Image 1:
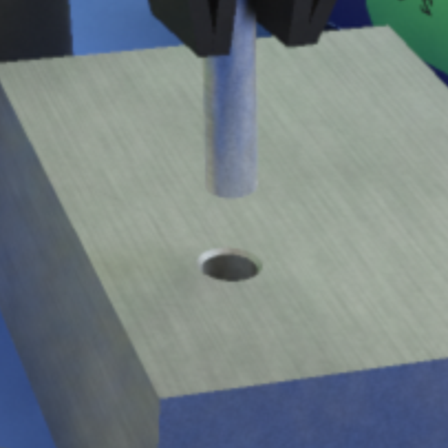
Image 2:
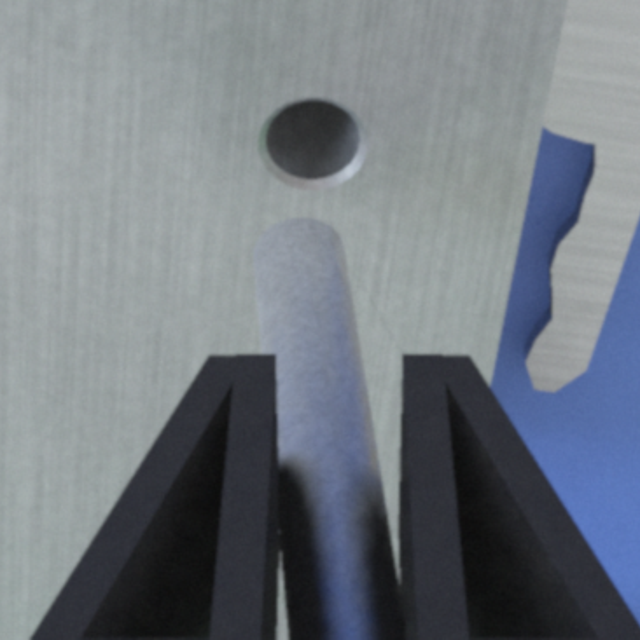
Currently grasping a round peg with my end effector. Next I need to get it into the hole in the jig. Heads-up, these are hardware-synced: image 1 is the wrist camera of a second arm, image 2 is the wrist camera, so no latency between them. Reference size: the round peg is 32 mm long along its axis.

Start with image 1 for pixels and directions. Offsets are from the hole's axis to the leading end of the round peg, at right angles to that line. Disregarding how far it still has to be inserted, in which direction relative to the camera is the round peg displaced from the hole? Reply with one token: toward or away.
away

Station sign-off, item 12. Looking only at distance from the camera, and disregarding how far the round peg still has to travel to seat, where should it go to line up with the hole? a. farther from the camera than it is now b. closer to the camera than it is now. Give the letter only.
b

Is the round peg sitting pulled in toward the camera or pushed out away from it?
Pushed out away from the camera, 3 mm.

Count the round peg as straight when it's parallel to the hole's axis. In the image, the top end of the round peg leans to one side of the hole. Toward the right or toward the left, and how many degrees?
Toward the left, 4°

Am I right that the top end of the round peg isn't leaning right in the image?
Yes

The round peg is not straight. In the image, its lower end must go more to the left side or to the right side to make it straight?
left
